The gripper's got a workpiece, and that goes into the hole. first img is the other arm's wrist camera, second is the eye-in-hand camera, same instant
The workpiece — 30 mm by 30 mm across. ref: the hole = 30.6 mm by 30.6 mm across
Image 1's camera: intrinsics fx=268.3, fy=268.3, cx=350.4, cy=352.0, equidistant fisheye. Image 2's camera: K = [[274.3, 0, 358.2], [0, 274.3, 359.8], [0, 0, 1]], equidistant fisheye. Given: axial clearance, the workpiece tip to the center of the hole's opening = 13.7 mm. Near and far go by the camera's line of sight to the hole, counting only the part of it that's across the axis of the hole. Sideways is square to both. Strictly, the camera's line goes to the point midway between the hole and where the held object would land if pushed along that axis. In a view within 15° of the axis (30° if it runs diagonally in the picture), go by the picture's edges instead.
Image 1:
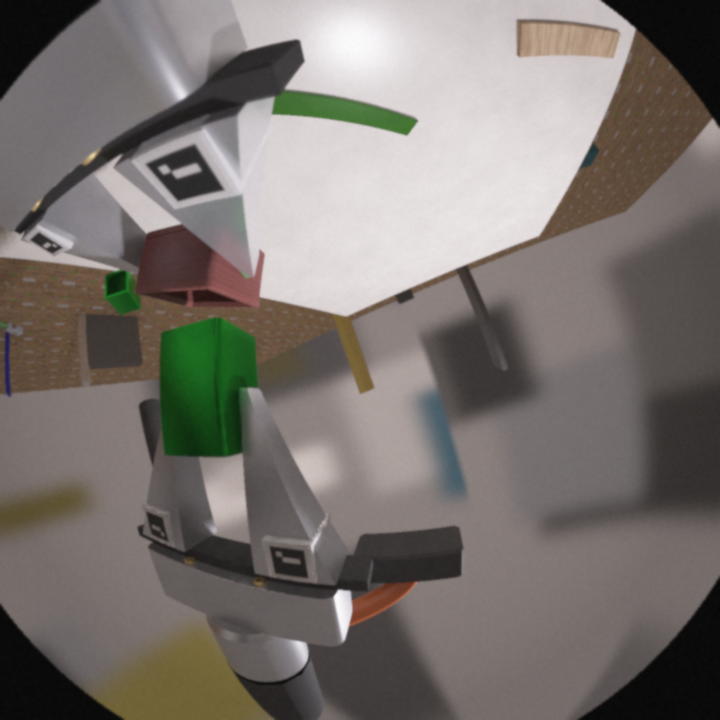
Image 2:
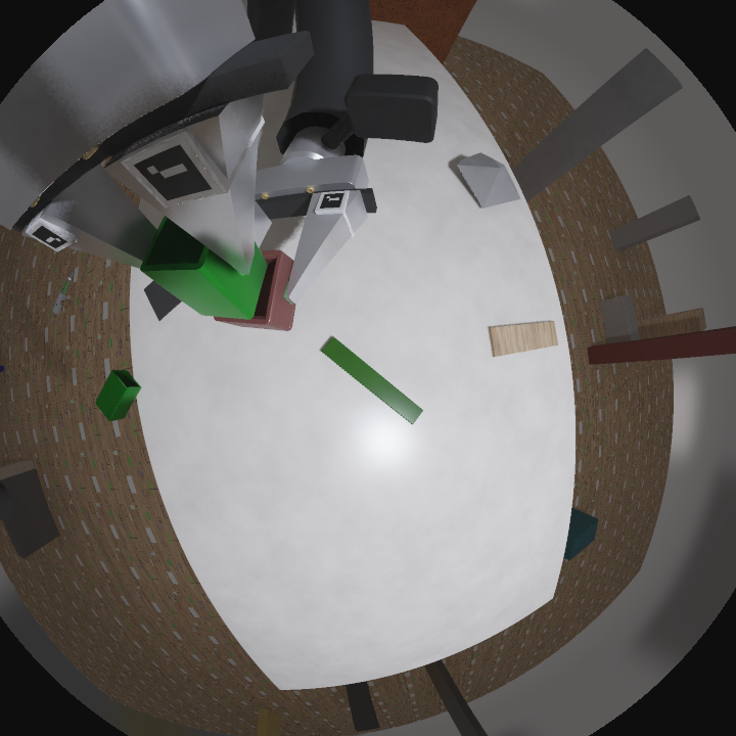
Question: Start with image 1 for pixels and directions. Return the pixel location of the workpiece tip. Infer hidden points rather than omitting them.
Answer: (209,335)
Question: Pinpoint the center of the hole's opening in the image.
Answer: (197,299)
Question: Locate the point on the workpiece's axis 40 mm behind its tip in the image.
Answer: (214,437)
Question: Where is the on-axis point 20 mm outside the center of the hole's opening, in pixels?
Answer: (193,350)
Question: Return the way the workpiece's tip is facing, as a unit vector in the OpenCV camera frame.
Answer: [-0.13, -0.97, 0.22]
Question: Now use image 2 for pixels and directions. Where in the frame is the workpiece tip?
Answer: (232,287)
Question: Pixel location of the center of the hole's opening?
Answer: (244,285)
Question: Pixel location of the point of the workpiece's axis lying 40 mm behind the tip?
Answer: (190,241)
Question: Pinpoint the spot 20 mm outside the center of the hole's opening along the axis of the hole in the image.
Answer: (220,274)
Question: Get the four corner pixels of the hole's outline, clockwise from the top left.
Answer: (230,260), (274,257), (262,315), (219,313)
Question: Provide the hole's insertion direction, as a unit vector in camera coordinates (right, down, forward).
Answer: [0.24, 0.04, 0.97]
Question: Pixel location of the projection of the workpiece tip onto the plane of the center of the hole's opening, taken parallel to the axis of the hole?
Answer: (249,294)
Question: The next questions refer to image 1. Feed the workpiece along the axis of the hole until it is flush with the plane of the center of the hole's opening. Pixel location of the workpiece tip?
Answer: (212,301)
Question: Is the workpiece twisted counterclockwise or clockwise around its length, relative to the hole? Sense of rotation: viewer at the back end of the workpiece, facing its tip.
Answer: Counterclockwise
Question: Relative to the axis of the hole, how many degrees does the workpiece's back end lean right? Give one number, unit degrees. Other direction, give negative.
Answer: 3
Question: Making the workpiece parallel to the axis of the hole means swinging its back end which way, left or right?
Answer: Left
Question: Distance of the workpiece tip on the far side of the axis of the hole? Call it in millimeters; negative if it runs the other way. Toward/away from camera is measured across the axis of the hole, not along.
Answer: 1.3
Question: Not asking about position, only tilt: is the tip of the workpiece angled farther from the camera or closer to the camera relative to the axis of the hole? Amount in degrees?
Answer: Farther, 17°
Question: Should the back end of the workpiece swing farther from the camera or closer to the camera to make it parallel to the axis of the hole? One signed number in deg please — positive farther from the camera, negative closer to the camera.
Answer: 17
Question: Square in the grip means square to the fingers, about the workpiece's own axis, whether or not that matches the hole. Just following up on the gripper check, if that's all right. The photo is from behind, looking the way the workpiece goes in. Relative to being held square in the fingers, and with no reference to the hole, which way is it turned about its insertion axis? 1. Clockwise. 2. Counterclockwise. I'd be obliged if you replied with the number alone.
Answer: 1
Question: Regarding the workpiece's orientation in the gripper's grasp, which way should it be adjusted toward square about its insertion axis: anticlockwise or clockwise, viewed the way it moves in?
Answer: Anticlockwise
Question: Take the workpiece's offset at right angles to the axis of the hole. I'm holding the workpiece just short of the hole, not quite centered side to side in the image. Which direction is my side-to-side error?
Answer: Rightward.
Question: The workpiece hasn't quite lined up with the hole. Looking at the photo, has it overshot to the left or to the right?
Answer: It has overshot to the right.
